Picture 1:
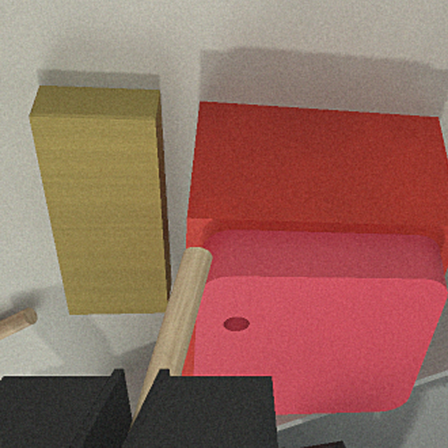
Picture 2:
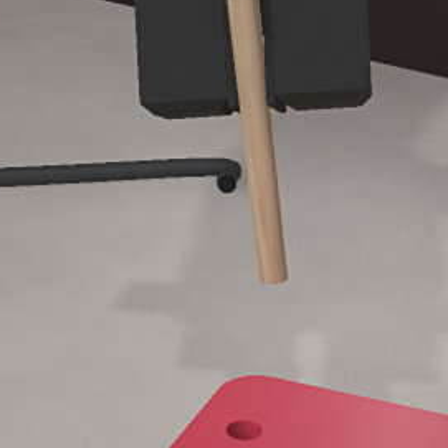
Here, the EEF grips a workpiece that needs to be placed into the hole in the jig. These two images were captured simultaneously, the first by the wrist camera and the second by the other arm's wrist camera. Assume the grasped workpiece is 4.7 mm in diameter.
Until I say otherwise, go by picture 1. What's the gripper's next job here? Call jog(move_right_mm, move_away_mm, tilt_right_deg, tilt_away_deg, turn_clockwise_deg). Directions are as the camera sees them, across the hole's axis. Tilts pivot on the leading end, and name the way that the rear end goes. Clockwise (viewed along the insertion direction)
jog(7.5, 32.0, 9, 0, 0)

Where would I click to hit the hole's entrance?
[236, 324]

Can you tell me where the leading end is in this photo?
[197, 256]

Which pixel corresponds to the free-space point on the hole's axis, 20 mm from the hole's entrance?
[232, 419]

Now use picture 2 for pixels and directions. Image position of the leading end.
[273, 279]

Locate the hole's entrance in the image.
[244, 430]

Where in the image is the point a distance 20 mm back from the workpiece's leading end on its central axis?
[260, 162]

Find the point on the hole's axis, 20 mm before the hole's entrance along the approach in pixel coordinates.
[248, 301]

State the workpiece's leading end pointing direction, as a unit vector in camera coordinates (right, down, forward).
[0.10, 0.94, 0.34]

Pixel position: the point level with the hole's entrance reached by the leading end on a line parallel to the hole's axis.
[272, 324]

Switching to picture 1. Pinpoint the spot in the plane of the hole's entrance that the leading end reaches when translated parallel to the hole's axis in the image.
[201, 217]

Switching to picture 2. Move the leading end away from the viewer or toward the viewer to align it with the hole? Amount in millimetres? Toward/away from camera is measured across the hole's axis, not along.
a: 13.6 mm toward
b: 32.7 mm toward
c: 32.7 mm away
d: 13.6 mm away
b

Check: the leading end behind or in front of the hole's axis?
Behind
